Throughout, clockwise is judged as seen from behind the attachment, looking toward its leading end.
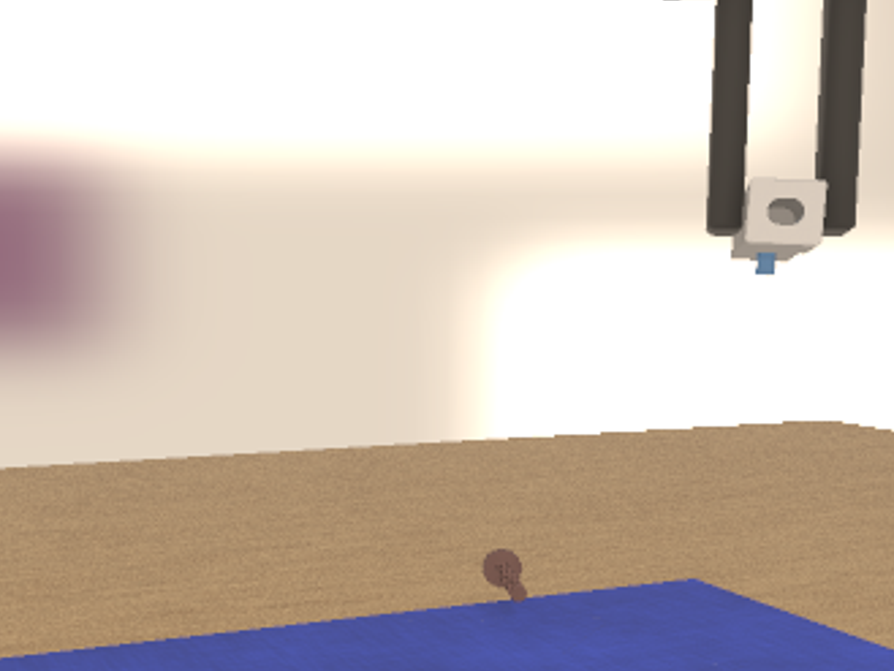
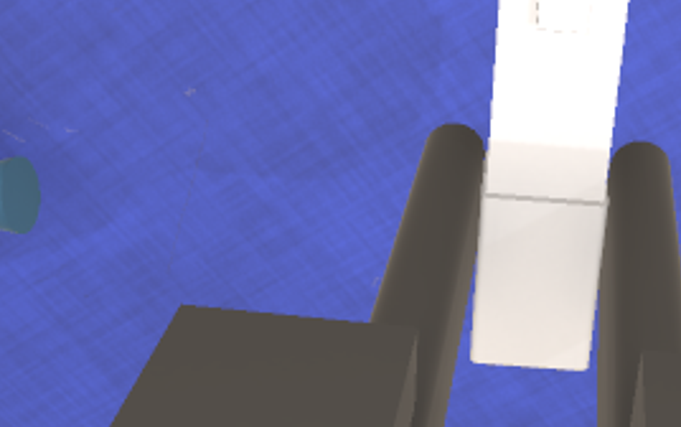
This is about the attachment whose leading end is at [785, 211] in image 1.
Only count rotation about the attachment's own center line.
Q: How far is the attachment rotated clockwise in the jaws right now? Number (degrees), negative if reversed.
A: -2
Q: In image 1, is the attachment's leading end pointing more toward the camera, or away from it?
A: Toward
